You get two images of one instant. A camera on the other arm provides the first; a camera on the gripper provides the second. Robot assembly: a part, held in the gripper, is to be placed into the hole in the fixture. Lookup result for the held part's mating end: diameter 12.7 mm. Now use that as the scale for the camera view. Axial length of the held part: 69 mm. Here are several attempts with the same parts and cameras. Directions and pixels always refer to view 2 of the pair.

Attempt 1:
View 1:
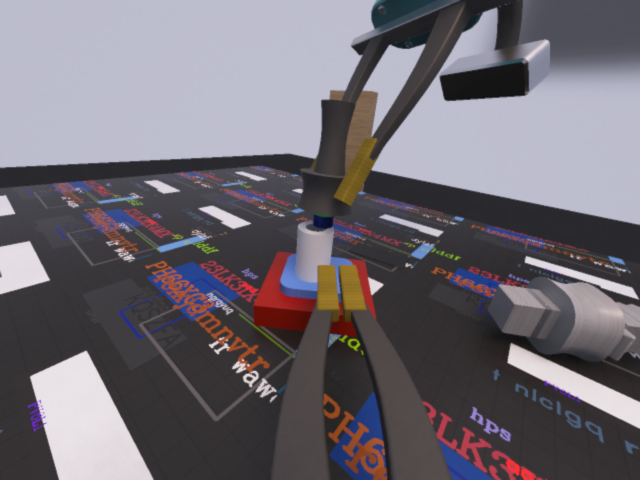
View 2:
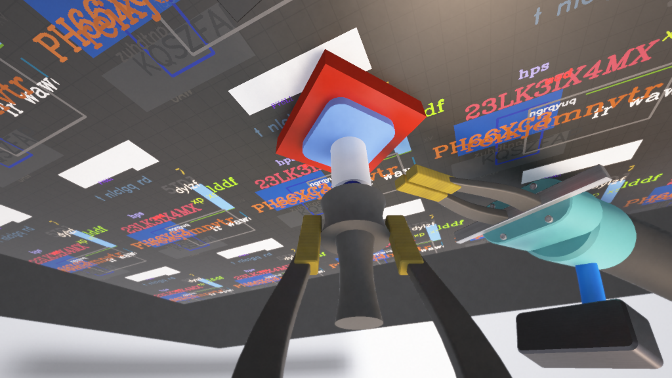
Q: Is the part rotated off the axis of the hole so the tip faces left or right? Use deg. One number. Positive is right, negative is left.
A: 2

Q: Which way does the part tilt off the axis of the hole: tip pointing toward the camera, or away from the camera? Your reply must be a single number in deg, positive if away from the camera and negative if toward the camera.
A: 3

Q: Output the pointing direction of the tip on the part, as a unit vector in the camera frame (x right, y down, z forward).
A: [0.00, -0.76, 0.64]

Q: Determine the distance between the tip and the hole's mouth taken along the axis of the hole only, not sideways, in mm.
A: 0.8 mm

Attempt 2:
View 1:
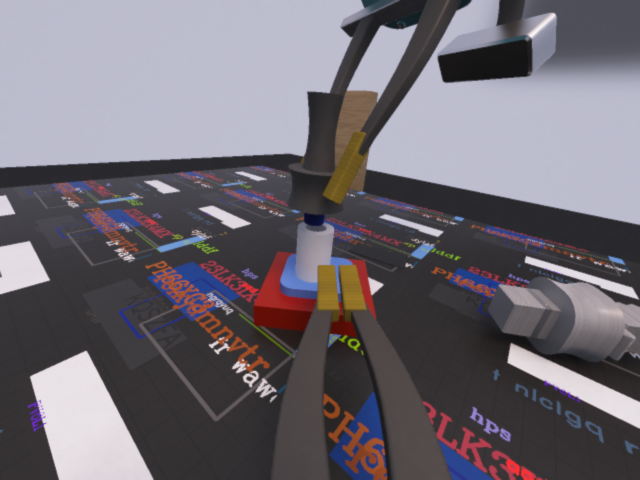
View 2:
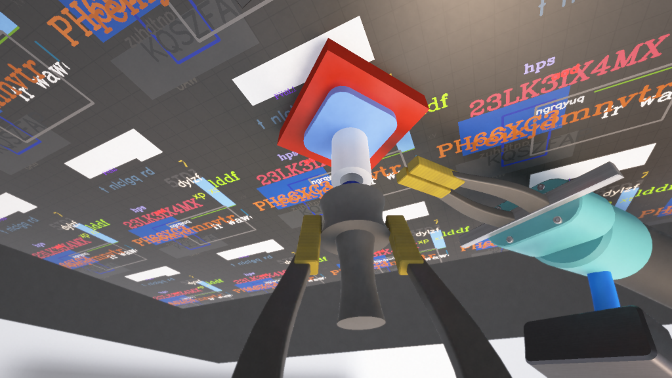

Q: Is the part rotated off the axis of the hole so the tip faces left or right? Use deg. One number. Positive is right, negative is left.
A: -1

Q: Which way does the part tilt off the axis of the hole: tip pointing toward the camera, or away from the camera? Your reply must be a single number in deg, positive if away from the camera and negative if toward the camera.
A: 0

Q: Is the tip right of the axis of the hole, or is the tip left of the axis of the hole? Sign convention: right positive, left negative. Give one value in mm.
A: -0.5

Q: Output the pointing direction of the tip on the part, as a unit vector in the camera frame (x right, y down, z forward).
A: [-0.02, -0.76, 0.64]

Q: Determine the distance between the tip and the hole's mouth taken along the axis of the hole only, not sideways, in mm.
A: 3.5 mm
